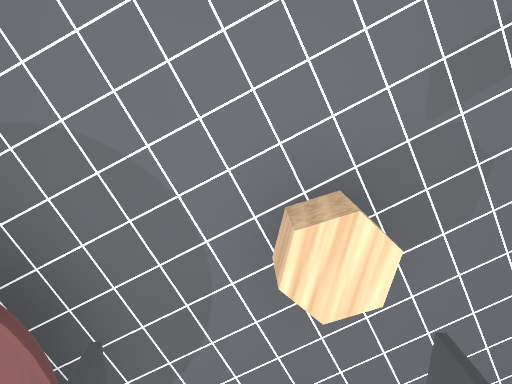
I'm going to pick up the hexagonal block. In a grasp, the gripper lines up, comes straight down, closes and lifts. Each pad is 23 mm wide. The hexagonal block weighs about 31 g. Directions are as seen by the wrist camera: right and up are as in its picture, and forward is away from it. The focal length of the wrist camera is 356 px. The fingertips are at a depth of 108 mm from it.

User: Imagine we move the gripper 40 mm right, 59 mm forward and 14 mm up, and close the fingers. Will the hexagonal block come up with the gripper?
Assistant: Yes.
